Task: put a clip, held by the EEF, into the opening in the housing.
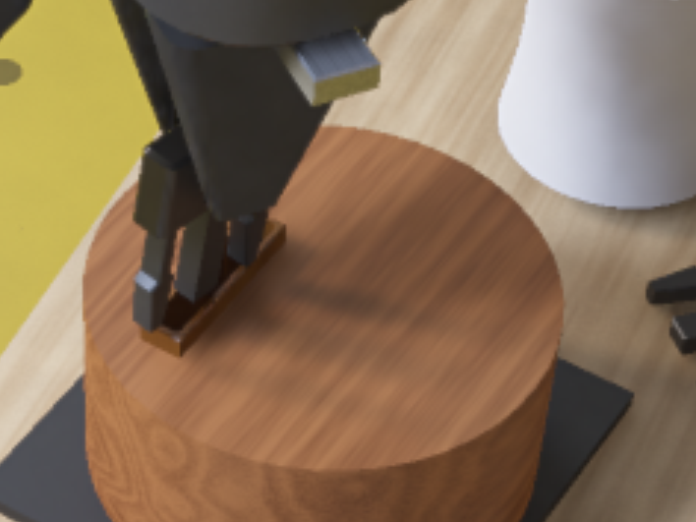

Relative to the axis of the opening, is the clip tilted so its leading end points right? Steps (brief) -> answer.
Leading end at (194, 288)
20 mm back along its center line: (208, 214)
If it were straight, that would be at (196, 214)
The difference has a component of 11.8 px right
At about 5.23 px/mm, that's 11.8 / 5.23 = 2.3 mm
Its tail end leans asin(2.3 / 20) = 7° that way, so its leading end points left
So: No

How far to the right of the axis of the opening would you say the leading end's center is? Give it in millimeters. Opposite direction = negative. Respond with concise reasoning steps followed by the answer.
Leading end at (194, 288), opening at (214, 271)
Gap along the axis ≈ 1.8 mm
Pushed straight in, it lands at (194, 295)
Its miss has a component of 19.3 px left
Scale that way ≈ 5.04 px/mm
Offset = 19.3 / 5.04 = 3.8 mm
So: -3.8

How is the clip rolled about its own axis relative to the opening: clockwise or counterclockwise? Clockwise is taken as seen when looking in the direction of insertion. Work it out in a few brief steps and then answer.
Across its leading end, its midline runs from (184, 281) to (204, 296)
Matched to the opening, that would run from (183, 282) to (206, 295)
So it's rolled about 9° clockwise
So: Clockwise

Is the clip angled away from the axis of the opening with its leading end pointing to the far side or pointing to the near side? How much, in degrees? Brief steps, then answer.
Leading end at (194, 288)
20 mm back along its center line: (208, 214)
If it were straight, that would be at (196, 214)
The difference has a component of 1.7 px to the far side
At about 3.65 px/mm, that's 1.7 / 3.65 = 0.5 mm
Its tail end leans asin(0.5 / 20) = 1° that way, so its leading end points to the near side
So: 1° to the near side

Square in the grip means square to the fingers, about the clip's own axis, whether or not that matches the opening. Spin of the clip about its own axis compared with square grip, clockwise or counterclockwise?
Counterclockwise

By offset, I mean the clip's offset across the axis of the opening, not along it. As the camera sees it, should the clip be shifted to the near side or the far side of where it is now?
the far side

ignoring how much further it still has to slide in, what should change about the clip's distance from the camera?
make it farther

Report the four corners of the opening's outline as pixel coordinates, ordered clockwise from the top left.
(249, 211), (277, 224), (178, 333), (149, 319)

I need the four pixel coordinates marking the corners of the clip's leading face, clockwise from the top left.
(130, 318), (237, 245), (257, 259), (150, 333)

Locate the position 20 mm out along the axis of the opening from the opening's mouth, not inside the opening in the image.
(217, 197)

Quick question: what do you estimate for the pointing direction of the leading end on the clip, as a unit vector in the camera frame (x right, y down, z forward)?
[-0.16, 0.62, 0.76]

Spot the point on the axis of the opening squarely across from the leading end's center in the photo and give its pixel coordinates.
(214, 265)
